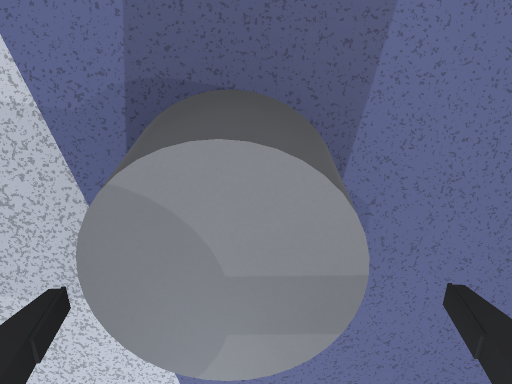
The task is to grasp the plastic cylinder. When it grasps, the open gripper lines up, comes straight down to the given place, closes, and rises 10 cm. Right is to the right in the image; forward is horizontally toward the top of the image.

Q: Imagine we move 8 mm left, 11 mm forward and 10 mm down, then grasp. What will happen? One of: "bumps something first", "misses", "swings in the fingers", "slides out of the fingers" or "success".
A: success
